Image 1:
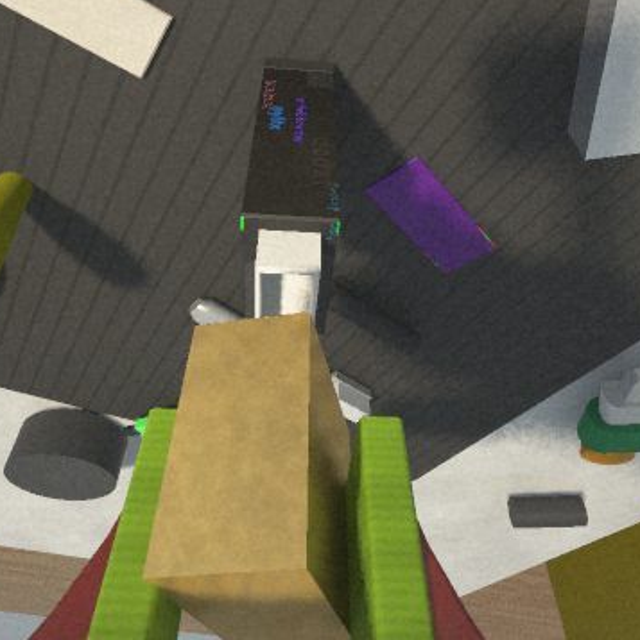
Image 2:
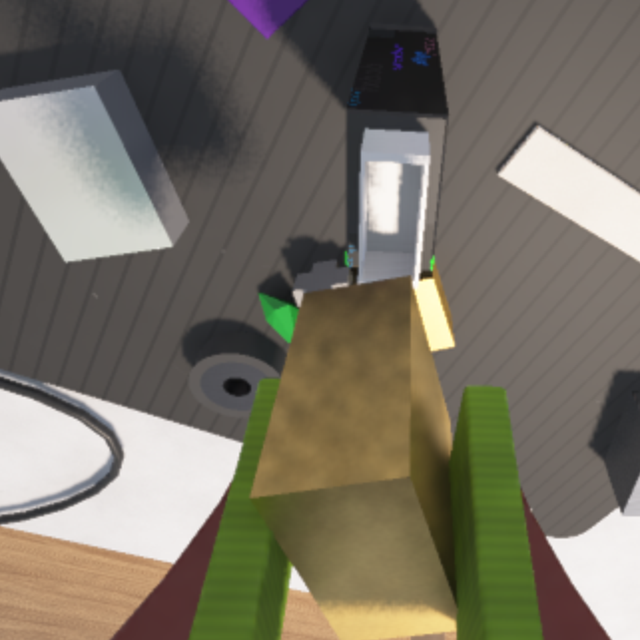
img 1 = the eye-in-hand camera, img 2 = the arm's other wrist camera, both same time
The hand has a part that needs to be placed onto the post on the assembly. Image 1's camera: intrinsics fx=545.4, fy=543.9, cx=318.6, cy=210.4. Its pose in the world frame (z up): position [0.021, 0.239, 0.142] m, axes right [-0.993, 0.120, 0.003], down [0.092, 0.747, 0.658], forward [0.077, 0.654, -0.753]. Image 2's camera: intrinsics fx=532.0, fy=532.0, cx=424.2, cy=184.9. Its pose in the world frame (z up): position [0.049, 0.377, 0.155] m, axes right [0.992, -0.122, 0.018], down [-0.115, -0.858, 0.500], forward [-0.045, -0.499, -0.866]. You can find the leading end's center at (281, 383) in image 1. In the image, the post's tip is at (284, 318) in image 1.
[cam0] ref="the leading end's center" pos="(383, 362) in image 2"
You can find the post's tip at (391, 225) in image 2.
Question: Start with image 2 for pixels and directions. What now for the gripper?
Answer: Roll the part 15° clockwise, as seen from its back end. Shift the part 11.5 mm toward the viewer. Then push it straight on.
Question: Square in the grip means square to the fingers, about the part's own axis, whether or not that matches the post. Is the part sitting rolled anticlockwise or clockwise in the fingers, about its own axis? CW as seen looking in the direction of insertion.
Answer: anticlockwise
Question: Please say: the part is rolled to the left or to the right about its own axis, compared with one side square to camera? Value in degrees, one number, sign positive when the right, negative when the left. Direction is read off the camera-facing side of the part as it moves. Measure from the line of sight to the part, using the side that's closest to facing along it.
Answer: -16
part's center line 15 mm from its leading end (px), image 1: (275, 486)
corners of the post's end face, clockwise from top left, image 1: (255, 265), (320, 269), (309, 361), (254, 359)
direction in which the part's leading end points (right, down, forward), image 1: [0.00, -0.66, 0.75]
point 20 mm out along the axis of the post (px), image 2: (386, 301)
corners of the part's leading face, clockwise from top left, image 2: (303, 291), (410, 273), (450, 421), (361, 433)
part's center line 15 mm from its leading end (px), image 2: (378, 450)
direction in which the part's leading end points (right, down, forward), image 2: [-0.02, -0.50, 0.86]
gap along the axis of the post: 21.3 mm
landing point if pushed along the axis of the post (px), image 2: (389, 275)
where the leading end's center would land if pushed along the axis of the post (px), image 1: (287, 278)
